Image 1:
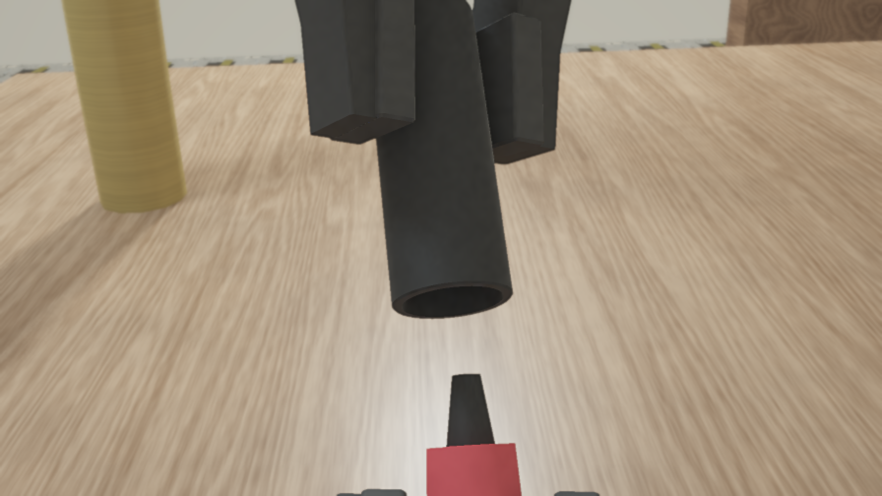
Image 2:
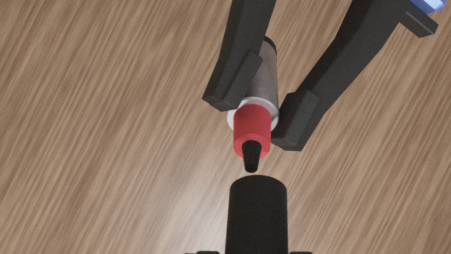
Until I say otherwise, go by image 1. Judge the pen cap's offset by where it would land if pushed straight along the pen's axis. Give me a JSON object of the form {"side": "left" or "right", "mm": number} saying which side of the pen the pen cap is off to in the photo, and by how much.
{"side": "left", "mm": 1.4}
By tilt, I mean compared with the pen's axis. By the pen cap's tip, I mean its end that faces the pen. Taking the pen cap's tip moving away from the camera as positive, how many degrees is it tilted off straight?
-6°
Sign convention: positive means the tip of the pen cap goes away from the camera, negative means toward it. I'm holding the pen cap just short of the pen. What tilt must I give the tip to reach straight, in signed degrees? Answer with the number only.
6
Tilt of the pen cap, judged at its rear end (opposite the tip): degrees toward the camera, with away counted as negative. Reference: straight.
-6°
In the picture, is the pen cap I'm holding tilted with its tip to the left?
No
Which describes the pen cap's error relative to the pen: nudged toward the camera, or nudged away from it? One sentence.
It's nudged toward the camera.
